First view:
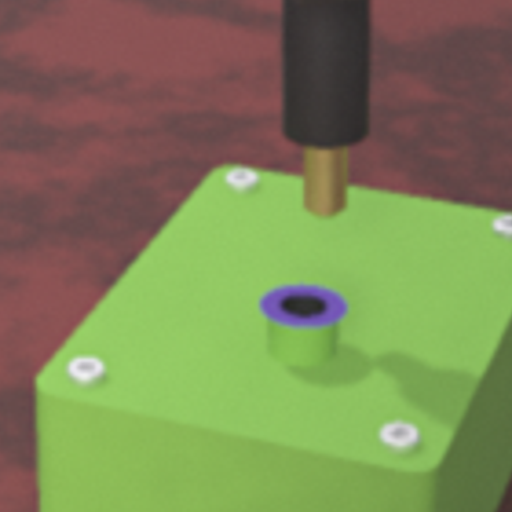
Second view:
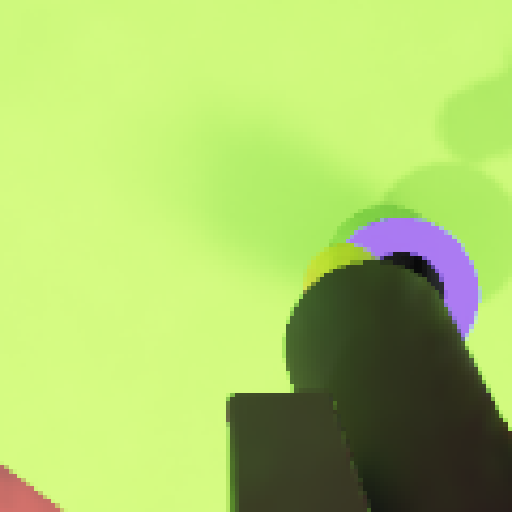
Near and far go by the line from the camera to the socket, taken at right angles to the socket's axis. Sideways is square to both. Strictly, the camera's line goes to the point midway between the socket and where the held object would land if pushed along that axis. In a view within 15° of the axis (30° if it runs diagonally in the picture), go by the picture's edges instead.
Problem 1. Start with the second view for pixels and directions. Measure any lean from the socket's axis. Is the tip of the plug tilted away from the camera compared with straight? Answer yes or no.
no

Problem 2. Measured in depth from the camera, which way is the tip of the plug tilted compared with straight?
Toward the camera

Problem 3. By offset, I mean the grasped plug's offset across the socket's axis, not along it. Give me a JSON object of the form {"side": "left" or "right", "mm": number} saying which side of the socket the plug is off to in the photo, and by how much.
{"side": "left", "mm": 3}

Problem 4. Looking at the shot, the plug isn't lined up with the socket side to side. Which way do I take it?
Right

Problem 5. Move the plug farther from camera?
Yes

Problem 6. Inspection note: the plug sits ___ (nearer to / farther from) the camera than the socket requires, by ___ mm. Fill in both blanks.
Nearer to, 6 mm

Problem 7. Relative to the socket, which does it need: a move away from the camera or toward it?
away
